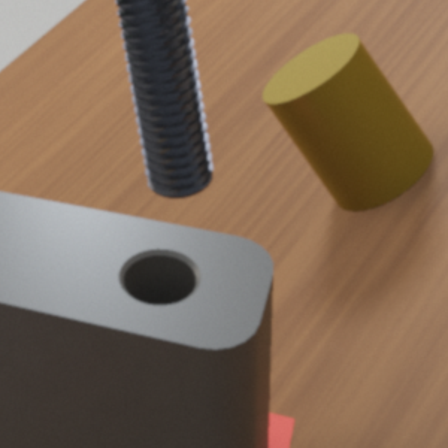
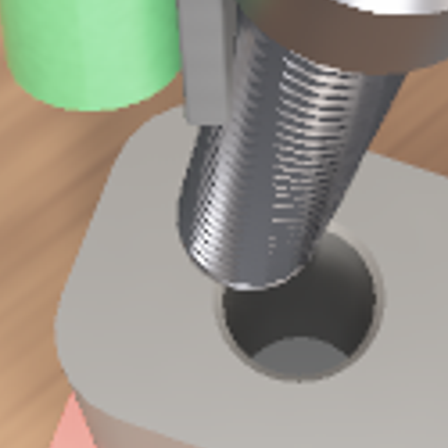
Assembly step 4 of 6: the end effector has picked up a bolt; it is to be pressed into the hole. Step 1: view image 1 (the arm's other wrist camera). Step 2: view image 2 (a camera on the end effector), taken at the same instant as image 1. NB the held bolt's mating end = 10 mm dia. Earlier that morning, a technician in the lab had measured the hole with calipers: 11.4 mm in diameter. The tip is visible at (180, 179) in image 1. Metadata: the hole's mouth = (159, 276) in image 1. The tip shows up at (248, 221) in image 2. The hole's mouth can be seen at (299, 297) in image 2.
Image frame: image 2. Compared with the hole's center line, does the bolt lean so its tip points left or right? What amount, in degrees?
Left, 8°
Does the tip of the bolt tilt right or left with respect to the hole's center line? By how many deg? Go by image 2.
Left, 8°
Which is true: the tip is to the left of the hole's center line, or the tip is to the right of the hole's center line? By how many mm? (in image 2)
Left, 3.4 mm
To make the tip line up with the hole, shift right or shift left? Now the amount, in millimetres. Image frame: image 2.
Right, 3.4 mm
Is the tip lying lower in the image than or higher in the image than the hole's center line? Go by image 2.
Higher
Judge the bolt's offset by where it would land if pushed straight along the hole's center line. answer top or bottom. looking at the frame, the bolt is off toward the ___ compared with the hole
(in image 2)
top
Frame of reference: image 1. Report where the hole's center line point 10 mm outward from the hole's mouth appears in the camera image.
(158, 221)
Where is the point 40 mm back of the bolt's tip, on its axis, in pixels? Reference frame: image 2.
(333, 11)
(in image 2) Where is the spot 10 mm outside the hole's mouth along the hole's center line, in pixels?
(298, 261)
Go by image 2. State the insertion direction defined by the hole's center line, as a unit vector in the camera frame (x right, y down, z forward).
[-0.03, 0.38, 0.93]
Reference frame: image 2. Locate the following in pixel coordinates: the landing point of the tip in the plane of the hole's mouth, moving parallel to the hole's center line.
(253, 288)
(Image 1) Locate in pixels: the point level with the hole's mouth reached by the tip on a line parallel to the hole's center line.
(181, 278)
